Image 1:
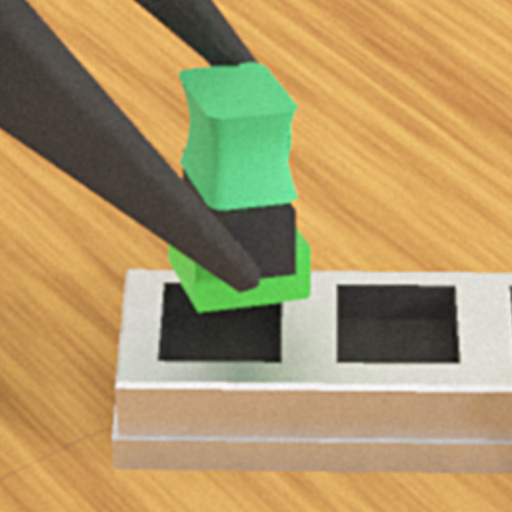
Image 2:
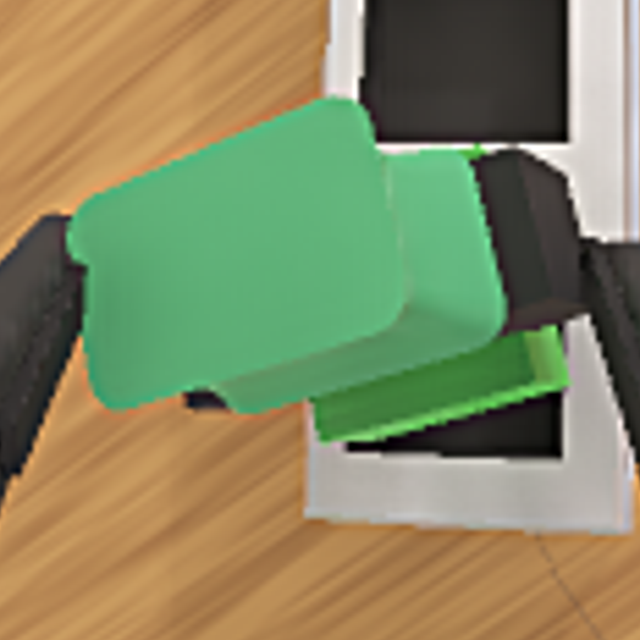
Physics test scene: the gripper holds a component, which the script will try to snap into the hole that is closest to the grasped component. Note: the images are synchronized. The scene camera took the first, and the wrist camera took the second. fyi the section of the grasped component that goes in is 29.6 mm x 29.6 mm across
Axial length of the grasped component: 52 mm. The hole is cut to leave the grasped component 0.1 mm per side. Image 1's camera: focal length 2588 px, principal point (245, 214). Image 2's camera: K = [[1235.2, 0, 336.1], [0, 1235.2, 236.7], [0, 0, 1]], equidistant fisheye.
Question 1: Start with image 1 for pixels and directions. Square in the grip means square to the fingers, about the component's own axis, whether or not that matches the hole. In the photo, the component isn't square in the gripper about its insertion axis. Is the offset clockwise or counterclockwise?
Counterclockwise

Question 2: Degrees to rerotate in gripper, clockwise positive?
+17°

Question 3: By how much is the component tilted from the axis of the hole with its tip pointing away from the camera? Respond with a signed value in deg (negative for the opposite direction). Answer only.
-15

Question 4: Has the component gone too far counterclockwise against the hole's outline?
Yes

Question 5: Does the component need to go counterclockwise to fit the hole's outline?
No

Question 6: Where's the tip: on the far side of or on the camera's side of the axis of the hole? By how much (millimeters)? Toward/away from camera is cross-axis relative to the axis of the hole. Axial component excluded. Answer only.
0.6 mm to the camera's side

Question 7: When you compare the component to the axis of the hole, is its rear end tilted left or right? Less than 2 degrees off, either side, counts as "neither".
neither

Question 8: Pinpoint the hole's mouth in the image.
(221, 321)

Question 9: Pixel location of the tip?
(238, 283)

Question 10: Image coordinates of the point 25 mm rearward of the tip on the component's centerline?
(237, 192)

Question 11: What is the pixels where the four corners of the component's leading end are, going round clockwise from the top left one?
(172, 267), (277, 255), (307, 299), (198, 312)

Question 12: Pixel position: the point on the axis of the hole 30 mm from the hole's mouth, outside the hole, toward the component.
(219, 230)

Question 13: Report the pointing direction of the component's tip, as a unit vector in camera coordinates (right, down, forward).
[0.01, 0.92, 0.39]

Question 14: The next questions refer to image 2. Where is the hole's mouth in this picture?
(455, 346)

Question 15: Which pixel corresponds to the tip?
(445, 306)

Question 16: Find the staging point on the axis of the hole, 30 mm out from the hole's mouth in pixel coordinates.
(418, 332)

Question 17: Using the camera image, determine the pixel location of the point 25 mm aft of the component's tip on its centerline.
(355, 287)

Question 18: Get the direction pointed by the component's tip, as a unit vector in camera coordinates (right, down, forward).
[0.49, 0.13, 0.86]

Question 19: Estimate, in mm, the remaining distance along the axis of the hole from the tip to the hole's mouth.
13.3 mm

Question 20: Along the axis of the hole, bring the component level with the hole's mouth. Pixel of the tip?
(459, 314)

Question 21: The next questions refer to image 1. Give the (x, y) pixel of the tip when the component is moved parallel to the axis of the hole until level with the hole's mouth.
(239, 323)

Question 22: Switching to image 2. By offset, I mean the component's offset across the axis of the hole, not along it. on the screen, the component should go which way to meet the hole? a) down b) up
a
